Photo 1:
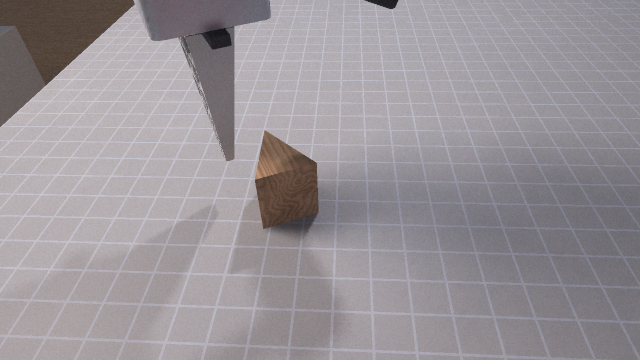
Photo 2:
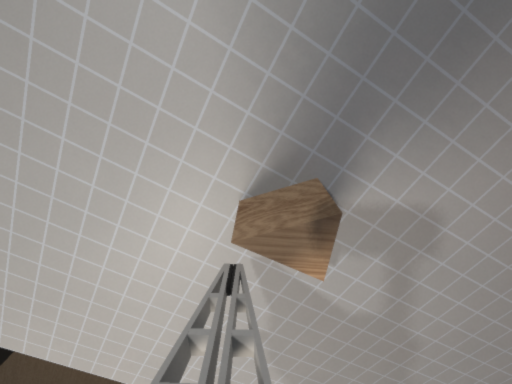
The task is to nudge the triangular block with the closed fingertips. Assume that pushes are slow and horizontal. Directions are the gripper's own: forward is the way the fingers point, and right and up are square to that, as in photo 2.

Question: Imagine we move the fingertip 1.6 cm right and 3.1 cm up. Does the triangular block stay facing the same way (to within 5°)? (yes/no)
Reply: no
